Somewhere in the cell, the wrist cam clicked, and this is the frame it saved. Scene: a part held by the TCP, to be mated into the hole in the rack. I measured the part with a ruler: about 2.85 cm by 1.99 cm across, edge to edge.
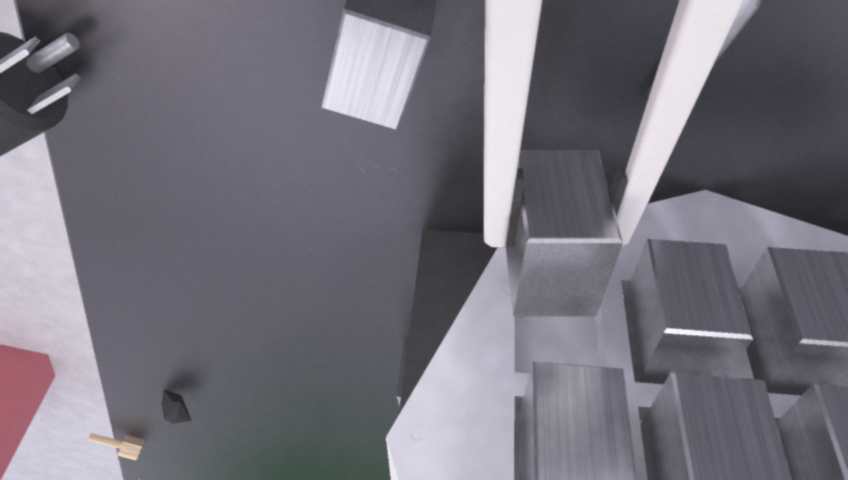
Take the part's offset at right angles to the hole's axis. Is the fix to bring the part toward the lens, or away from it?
Toward the lens, 2.2 mm.
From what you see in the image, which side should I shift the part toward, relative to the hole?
The right
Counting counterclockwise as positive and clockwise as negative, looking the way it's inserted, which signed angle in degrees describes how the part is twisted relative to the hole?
5.3°
